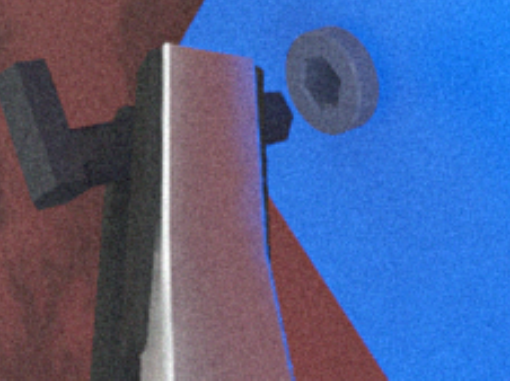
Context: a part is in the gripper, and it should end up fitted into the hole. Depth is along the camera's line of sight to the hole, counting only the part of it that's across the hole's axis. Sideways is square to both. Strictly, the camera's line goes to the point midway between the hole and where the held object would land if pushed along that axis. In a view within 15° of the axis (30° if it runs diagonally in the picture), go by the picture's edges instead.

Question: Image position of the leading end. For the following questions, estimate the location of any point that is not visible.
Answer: x=278, y=114
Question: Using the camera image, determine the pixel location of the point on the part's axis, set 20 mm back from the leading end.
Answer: x=140, y=144
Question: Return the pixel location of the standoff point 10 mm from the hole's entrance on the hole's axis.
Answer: x=264, y=101
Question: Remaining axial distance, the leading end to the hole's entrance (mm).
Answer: 11 mm
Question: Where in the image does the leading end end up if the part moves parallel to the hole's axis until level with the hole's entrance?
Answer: x=339, y=93
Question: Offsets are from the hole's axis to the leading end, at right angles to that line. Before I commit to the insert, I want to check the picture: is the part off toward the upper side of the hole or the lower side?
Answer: It's off toward the lower side in the picture.
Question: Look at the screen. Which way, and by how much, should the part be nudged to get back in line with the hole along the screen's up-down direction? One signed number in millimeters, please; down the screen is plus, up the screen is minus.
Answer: -2 mm
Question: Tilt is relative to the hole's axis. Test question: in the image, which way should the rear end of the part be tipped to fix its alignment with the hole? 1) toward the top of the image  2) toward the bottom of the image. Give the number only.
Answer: 2
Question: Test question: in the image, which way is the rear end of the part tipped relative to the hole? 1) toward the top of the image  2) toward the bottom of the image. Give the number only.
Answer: 1
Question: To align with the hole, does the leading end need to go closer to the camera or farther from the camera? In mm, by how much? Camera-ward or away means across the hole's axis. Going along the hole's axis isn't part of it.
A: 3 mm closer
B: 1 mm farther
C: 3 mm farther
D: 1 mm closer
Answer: C
